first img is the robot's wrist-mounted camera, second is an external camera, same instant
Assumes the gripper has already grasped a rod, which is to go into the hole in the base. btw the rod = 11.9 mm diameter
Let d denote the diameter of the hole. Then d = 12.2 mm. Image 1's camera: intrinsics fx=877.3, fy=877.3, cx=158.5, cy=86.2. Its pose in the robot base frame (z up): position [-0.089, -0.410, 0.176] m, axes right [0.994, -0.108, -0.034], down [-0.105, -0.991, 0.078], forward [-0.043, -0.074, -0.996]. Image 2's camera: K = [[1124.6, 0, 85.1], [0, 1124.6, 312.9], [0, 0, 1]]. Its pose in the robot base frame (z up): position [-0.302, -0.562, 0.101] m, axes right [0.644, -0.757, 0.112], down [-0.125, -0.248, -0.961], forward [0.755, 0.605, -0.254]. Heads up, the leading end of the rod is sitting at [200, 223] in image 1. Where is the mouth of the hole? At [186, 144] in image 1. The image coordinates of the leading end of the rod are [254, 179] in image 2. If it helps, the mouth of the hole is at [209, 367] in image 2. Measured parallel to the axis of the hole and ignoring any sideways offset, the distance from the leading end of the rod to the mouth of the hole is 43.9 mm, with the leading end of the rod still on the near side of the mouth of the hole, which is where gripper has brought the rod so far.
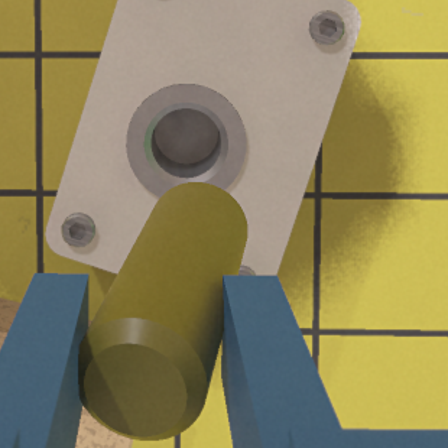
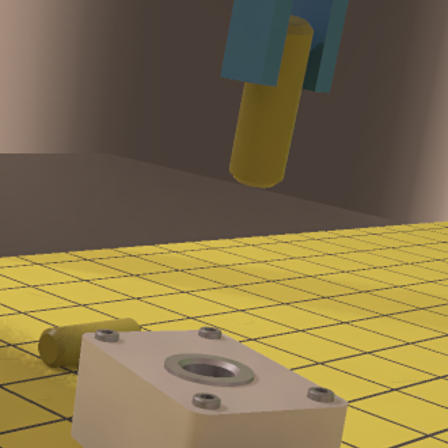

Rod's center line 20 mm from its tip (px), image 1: [169, 303]
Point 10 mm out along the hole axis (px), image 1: [185, 153]
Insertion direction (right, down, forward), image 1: [0.03, -0.08, 1.00]
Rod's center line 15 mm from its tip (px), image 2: [267, 113]
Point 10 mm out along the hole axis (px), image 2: [215, 325]
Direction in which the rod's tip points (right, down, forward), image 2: [-0.11, 0.87, 0.48]
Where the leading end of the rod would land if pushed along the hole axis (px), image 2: [226, 370]
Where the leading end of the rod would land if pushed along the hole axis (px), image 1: [197, 163]

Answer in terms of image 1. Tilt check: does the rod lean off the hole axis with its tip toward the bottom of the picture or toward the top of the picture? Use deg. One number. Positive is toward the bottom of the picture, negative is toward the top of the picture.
-10

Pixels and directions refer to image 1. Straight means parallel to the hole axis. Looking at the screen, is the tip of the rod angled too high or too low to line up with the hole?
Too high

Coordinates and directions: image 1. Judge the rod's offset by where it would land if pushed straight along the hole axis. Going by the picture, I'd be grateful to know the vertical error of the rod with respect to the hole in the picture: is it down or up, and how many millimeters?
Down, 3.3 mm

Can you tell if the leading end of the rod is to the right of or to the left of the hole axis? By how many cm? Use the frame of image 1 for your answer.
Right, 0.19 cm

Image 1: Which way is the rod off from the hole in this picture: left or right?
right
